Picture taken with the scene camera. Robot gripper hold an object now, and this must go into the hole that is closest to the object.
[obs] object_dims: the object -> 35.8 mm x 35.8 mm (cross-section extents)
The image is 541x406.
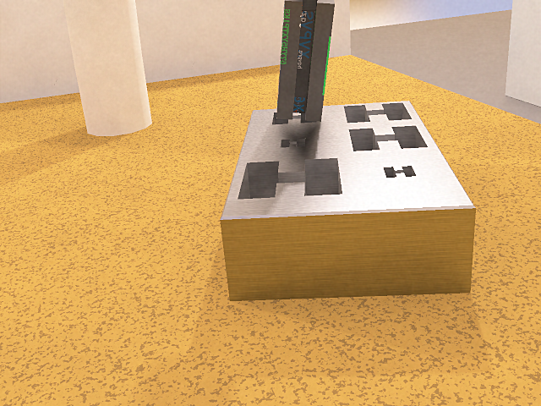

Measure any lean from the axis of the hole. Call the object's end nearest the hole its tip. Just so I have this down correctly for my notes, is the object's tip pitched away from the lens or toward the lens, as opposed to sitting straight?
Away

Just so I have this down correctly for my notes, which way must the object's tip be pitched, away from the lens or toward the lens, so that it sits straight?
Toward

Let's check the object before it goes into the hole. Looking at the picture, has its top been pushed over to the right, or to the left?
Right

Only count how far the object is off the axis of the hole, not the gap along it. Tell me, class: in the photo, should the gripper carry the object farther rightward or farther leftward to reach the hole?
It should carry it farther leftward.
